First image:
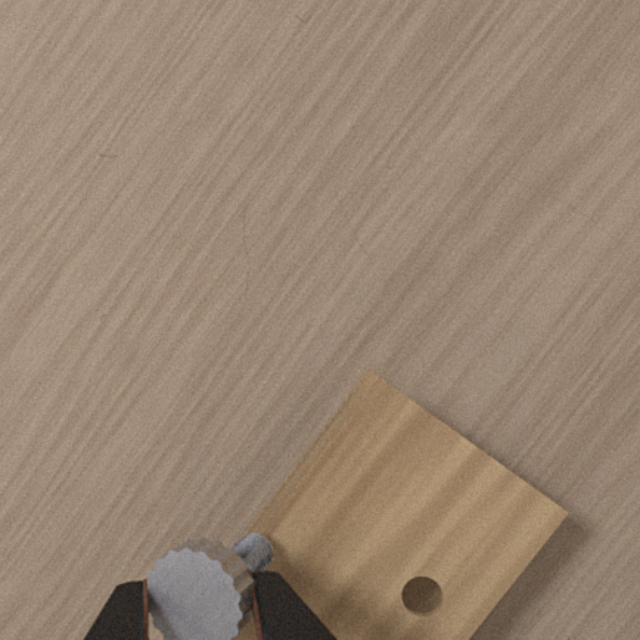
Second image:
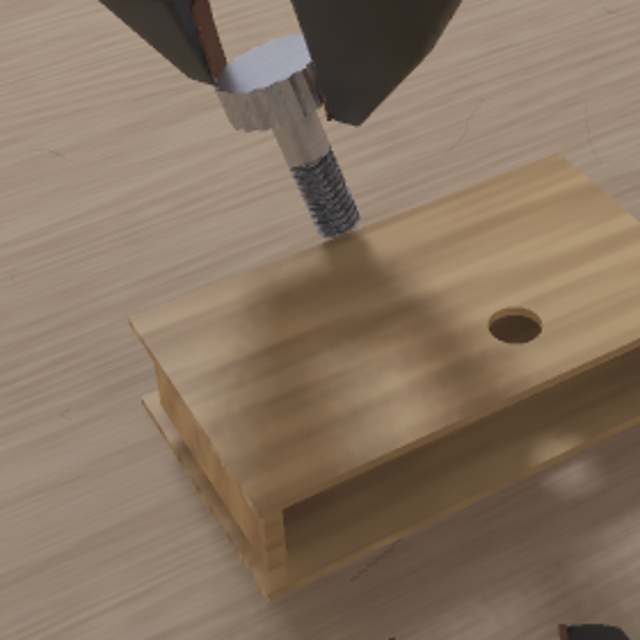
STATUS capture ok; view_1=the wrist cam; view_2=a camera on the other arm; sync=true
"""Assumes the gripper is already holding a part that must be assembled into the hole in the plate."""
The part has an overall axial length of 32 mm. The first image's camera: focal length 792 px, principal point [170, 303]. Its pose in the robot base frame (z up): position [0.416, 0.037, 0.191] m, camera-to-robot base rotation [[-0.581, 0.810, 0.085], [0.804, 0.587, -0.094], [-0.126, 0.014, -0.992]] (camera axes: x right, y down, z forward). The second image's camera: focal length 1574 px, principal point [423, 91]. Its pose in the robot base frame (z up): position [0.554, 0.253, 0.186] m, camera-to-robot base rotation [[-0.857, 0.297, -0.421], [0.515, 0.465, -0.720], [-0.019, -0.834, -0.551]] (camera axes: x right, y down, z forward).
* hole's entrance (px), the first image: [422, 596]
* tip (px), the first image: [256, 550]
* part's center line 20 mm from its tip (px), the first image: [218, 580]
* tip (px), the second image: [339, 225]
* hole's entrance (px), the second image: [515, 325]
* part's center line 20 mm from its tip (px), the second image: [296, 125]
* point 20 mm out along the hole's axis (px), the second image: [517, 224]
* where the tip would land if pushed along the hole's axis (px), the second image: [340, 238]
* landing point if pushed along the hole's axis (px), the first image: [256, 546]

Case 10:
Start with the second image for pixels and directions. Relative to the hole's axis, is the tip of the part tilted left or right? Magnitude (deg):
18 degrees right

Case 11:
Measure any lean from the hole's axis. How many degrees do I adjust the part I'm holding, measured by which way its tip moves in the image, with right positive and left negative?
-18°

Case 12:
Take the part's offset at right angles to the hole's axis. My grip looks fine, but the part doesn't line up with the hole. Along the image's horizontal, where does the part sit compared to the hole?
To the left of it.

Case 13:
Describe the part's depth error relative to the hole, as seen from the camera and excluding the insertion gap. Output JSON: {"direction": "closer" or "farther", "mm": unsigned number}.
{"direction": "farther", "mm": 22.6}

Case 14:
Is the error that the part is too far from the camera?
Yes

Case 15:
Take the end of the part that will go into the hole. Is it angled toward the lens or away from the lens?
Toward the lens

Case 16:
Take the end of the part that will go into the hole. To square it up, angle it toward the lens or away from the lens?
Away from the lens

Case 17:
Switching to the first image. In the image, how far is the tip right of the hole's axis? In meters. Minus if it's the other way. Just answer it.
-0.0316

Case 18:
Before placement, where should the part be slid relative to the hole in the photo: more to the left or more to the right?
It should be slid more to the right.
